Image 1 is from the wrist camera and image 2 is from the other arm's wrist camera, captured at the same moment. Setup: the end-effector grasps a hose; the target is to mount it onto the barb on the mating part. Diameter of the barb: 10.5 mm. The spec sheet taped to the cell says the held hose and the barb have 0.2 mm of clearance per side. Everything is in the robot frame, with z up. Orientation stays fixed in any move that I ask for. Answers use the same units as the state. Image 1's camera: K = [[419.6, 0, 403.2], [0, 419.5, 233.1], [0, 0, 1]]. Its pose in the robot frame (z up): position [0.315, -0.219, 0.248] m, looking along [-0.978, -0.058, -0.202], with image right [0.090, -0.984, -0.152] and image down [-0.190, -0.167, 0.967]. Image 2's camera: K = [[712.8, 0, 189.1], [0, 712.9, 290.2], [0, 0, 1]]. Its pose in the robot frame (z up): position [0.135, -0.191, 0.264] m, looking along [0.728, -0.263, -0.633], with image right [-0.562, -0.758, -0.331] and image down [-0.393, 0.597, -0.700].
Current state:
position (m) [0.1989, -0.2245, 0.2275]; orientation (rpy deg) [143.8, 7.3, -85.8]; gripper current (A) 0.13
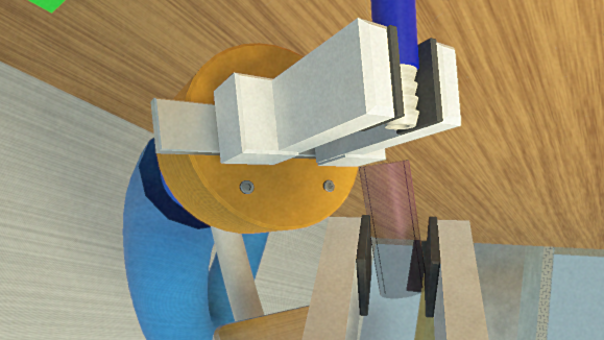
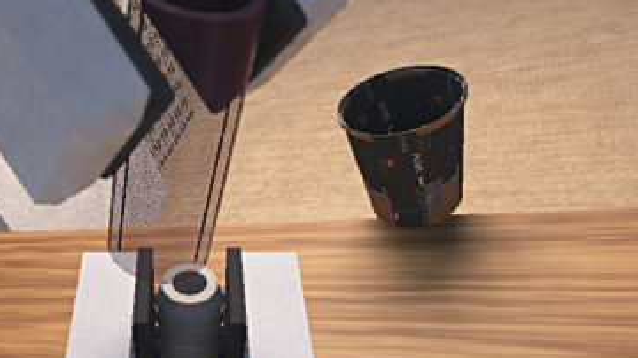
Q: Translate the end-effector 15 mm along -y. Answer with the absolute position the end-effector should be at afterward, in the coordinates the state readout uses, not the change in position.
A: [0.1989, -0.2395, 0.2275]
